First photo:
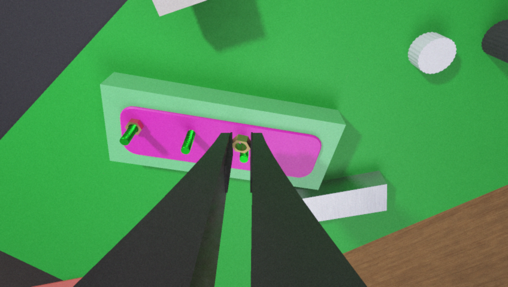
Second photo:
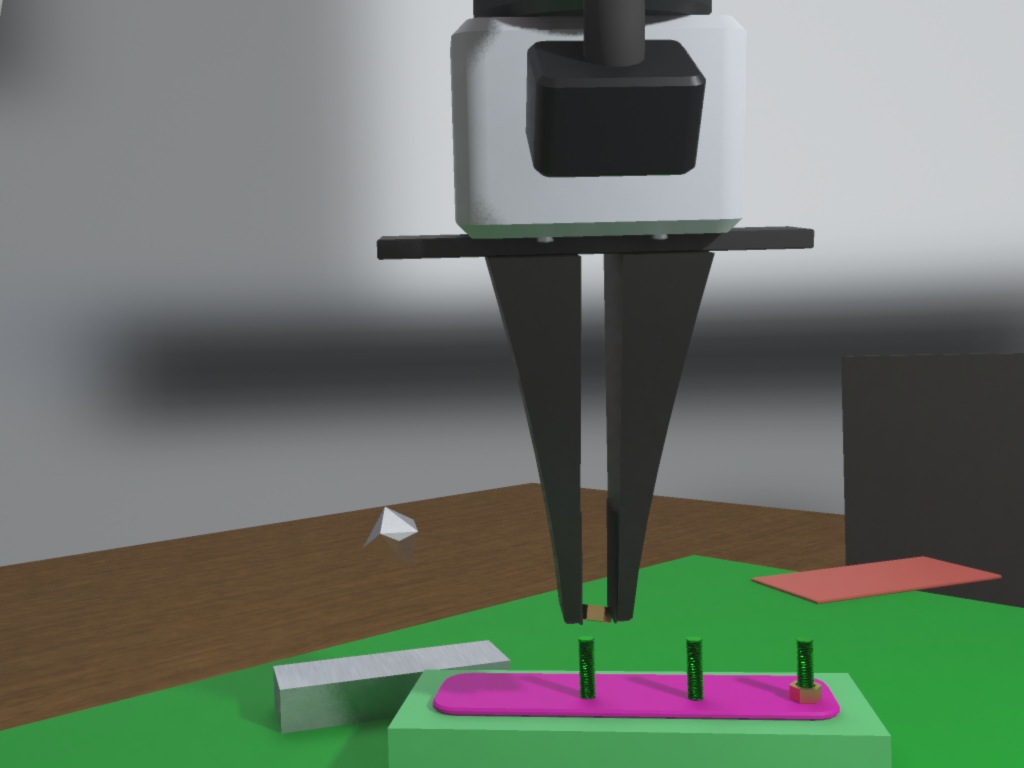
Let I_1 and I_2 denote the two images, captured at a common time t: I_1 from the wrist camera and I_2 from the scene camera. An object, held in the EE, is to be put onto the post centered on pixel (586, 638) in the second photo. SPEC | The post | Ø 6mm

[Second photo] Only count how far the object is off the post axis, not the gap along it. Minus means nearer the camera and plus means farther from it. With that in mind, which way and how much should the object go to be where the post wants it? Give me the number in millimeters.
+23.1 mm
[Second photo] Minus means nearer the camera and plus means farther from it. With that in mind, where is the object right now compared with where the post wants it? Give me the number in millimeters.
-23.1 mm
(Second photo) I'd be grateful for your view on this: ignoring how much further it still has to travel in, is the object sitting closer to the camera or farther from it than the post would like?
closer
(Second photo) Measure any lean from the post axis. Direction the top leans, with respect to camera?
Away from the camera.
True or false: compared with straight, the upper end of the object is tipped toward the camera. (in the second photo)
False
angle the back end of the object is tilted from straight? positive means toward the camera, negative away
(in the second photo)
-14°
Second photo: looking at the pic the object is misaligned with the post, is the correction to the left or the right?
to the left
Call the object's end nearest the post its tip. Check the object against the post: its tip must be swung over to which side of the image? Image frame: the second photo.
Right
